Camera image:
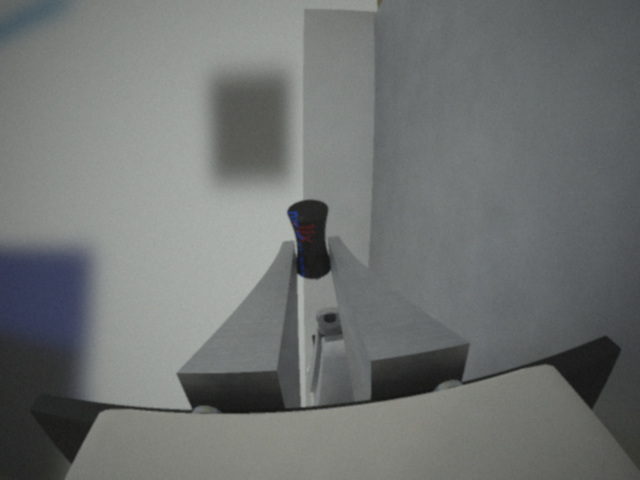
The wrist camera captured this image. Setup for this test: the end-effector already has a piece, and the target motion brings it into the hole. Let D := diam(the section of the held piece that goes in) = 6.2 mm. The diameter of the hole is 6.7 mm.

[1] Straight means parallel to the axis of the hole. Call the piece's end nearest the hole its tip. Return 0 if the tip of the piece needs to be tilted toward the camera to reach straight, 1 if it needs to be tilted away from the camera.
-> 1
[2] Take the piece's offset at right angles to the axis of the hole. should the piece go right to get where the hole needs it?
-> yes
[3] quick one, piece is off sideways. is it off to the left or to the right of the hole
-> to the left
